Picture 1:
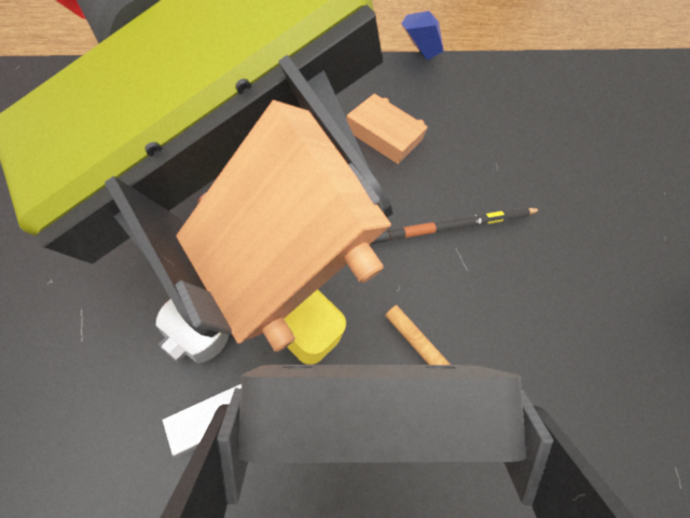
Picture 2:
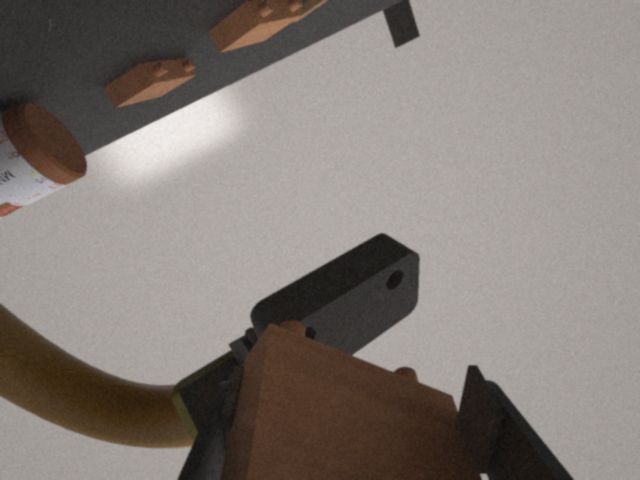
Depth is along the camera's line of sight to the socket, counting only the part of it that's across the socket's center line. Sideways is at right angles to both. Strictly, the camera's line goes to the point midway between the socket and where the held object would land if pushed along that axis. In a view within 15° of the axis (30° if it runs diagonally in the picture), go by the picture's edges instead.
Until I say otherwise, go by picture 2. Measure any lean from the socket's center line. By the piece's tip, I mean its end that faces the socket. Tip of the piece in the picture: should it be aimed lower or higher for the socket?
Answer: lower

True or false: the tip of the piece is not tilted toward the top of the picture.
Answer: False

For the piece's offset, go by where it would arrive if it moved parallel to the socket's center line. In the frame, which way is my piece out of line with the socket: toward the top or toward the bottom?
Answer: bottom

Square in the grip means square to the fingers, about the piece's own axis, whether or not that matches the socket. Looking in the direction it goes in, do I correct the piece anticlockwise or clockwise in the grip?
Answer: anticlockwise

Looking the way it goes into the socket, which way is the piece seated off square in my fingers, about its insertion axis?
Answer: Clockwise

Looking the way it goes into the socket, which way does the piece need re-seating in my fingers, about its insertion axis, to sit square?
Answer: Counterclockwise

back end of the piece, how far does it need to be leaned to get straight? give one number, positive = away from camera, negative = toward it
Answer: +20°

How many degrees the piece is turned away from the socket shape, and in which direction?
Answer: 39° clockwise

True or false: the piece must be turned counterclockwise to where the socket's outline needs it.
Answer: True

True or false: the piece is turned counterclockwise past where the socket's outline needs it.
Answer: False

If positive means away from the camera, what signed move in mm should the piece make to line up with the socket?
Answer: +6.2 mm

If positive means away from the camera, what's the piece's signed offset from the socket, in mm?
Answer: -6.2 mm

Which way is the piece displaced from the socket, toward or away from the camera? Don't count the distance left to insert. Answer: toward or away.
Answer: toward
